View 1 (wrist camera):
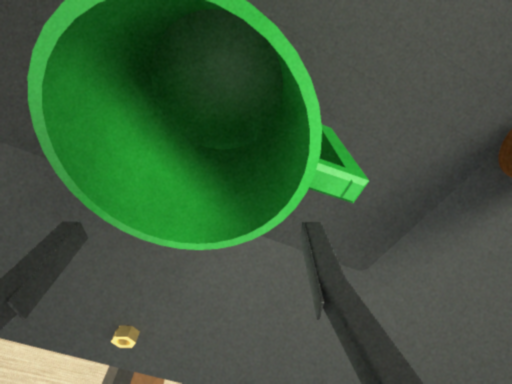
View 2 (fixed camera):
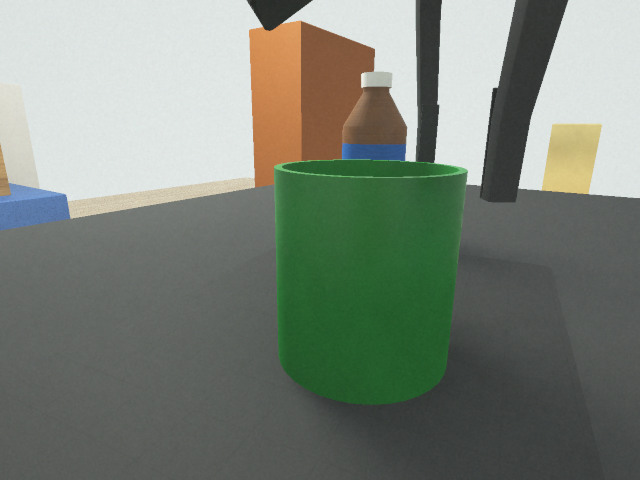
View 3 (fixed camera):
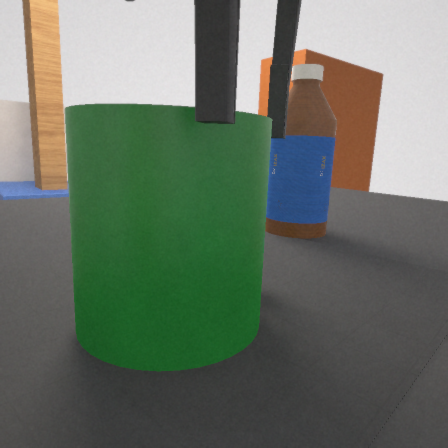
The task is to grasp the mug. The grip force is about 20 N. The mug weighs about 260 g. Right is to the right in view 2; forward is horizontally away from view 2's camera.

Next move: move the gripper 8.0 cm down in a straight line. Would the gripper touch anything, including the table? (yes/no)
yes
